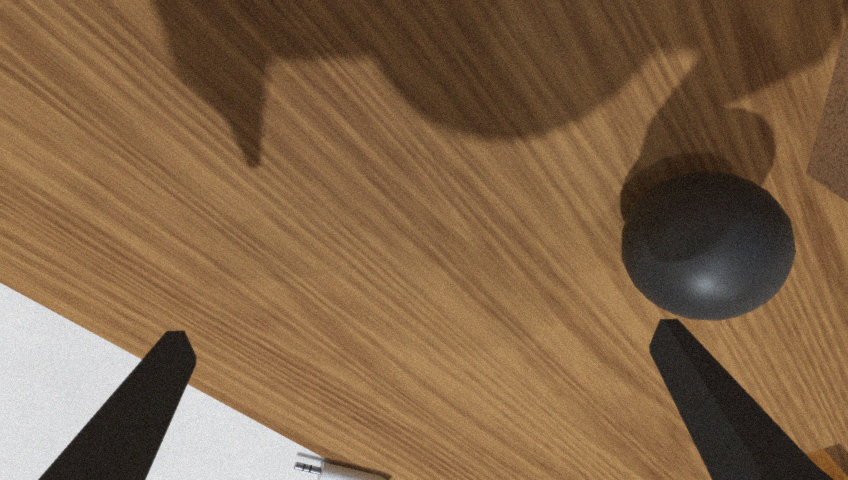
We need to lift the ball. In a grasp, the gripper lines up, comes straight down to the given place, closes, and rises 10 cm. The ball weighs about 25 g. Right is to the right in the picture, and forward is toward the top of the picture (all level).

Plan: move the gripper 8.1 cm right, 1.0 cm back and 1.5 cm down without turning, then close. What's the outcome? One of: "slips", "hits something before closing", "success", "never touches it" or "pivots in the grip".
slips
